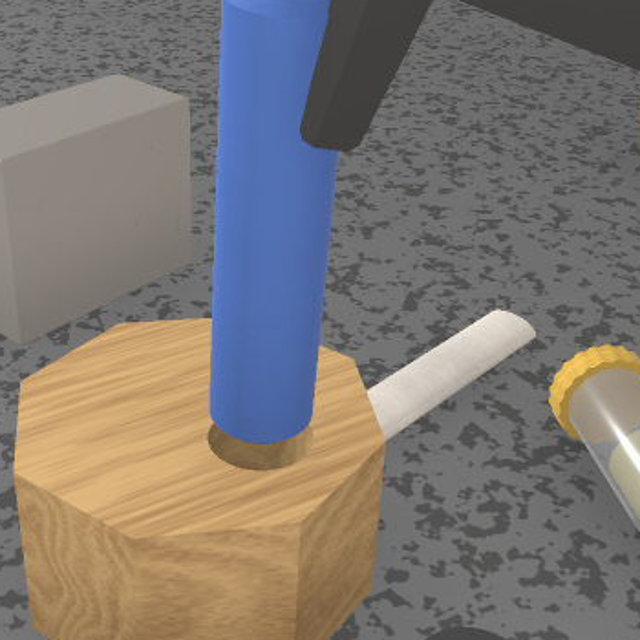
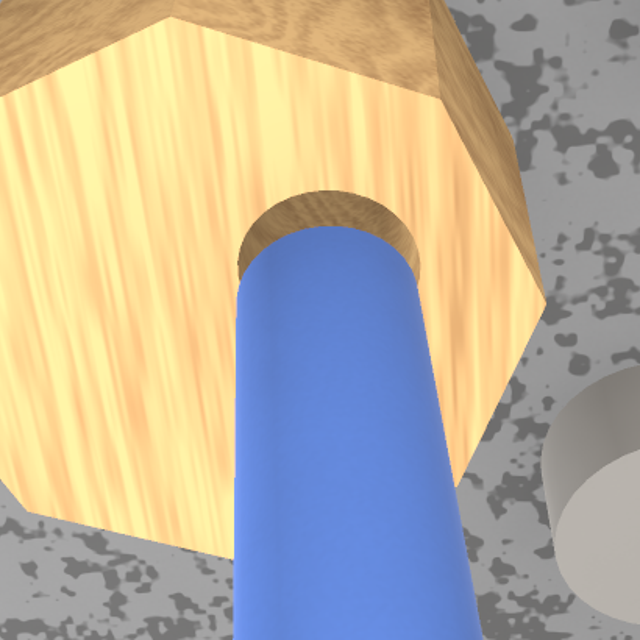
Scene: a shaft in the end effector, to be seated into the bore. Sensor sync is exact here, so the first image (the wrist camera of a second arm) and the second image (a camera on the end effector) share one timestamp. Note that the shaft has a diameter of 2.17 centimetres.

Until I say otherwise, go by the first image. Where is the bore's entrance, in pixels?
[260, 436]

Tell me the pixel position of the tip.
[260, 416]

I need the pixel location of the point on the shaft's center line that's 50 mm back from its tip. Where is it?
[274, 207]

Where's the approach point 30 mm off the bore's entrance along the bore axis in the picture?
[263, 316]

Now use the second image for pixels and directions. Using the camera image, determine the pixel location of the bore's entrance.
[329, 269]

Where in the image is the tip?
[327, 294]

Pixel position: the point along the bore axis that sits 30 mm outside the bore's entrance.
[324, 426]

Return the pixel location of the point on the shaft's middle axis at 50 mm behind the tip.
[354, 607]

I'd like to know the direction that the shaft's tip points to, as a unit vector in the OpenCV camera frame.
[-0.09, -0.52, 0.85]

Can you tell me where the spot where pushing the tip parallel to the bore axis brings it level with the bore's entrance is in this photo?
[327, 269]

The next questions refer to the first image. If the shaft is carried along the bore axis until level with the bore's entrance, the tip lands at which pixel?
[260, 436]

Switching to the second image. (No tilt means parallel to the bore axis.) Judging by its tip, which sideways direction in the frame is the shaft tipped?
Left

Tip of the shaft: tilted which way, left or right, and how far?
4° to the left

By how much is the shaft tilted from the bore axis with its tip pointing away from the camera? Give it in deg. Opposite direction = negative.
0

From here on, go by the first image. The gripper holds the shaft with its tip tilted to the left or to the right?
The tip is tilted to the left.

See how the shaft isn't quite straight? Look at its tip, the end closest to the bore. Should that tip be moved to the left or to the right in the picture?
Right
